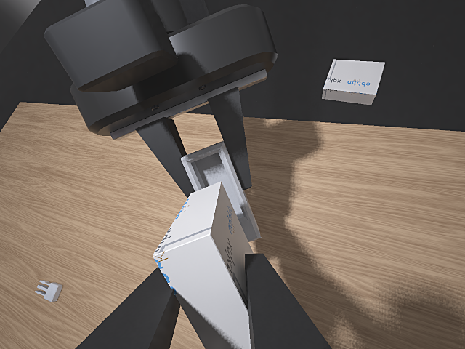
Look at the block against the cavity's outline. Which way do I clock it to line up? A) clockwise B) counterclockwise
A
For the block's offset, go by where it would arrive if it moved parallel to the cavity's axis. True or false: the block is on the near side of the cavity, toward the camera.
False
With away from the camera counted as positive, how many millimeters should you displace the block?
-11.1 mm
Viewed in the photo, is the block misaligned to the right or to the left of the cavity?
Right
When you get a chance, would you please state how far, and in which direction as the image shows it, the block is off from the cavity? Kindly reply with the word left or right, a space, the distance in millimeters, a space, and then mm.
right 6.7 mm
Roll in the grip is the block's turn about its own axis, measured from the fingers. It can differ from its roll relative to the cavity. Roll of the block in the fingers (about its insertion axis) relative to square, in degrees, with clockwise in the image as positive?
-22°
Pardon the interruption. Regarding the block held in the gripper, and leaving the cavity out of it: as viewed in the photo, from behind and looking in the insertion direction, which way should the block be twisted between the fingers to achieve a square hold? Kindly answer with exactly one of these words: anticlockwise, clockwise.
clockwise
